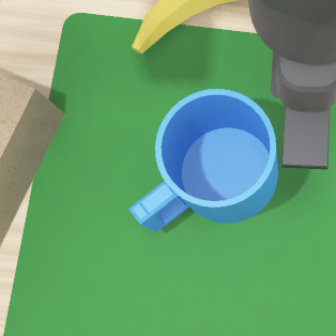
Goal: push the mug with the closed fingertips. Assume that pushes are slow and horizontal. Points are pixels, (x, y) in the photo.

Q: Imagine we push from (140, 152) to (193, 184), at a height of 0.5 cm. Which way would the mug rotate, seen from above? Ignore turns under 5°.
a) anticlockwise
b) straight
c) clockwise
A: a
